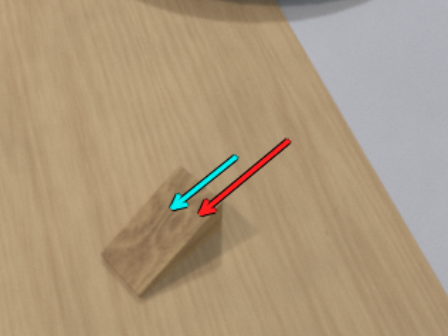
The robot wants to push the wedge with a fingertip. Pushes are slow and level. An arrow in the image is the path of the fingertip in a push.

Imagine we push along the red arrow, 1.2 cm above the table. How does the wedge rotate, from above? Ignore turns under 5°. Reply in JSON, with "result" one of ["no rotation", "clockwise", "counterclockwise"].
{"result": "clockwise"}
